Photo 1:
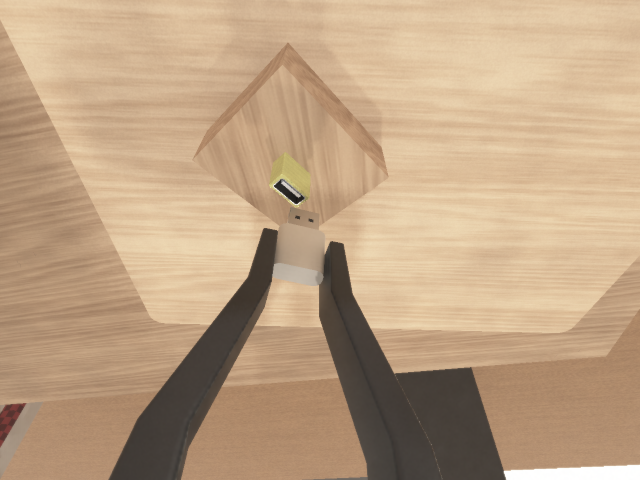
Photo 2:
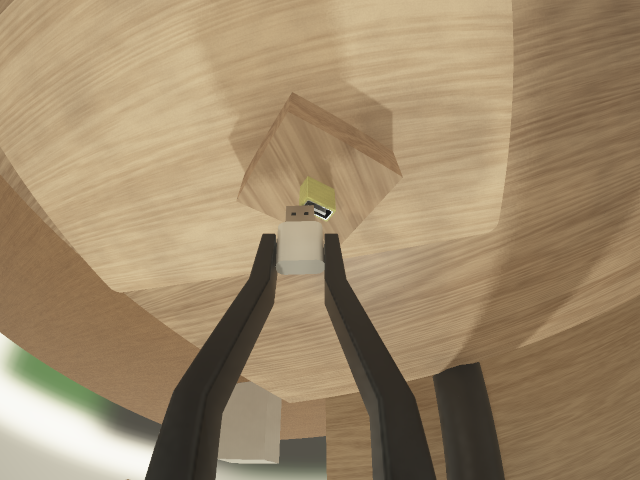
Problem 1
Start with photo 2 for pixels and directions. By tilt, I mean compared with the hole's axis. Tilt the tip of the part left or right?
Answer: Right

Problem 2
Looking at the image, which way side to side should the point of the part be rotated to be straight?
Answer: Right

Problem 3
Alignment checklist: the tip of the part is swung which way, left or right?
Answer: left

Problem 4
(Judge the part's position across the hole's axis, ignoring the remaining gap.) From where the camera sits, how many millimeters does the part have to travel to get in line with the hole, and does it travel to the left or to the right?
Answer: 7.6 mm, to the right

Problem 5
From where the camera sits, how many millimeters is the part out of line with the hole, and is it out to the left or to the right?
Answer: 7.6 mm, to the left

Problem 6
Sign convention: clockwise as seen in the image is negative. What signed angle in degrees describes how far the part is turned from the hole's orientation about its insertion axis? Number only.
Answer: 31.8

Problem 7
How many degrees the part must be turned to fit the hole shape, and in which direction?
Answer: 31.8° clockwise

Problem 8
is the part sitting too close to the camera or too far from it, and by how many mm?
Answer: too close to the camera, 4.7 mm

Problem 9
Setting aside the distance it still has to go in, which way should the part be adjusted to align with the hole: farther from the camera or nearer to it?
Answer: Farther

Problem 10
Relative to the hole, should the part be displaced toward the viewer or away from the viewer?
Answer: Away from the viewer
